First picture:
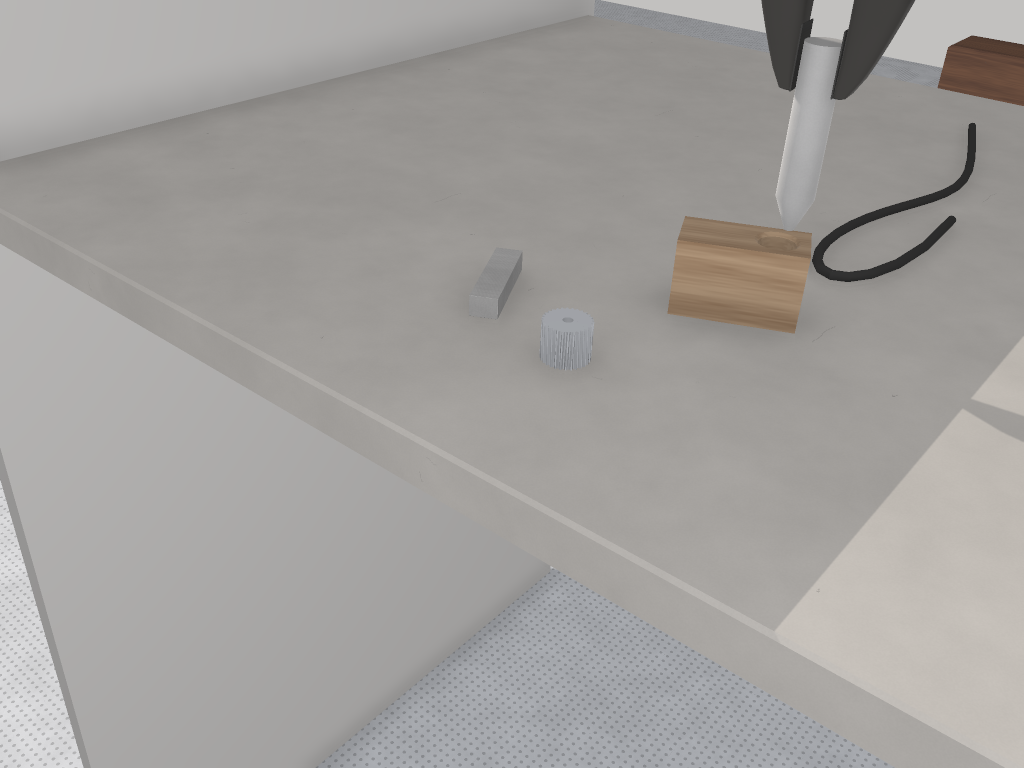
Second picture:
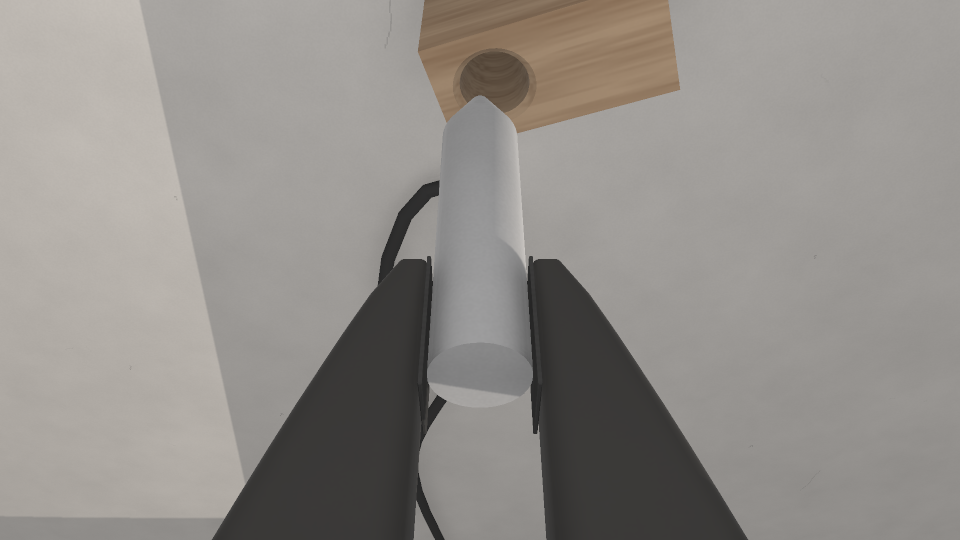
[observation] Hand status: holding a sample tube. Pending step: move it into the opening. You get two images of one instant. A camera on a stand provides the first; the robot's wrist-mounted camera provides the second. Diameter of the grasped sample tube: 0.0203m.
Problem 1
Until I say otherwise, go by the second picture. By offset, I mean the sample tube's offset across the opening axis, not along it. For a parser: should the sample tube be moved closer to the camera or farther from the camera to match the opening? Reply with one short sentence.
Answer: It should be moved closer to the camera.
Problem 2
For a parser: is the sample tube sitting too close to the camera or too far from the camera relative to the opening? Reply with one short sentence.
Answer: It is too far from the camera.
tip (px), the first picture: (788, 229)
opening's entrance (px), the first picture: (777, 240)
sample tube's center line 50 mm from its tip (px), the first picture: (806, 139)
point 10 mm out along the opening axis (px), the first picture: (781, 223)
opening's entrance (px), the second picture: (494, 87)
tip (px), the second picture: (479, 103)
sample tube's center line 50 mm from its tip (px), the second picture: (479, 213)
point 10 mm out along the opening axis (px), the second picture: (495, 105)
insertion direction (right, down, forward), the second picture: [0.00, -0.70, 0.72]
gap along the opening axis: 7.8 mm
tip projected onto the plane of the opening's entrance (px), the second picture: (479, 89)
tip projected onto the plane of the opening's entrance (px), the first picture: (786, 242)
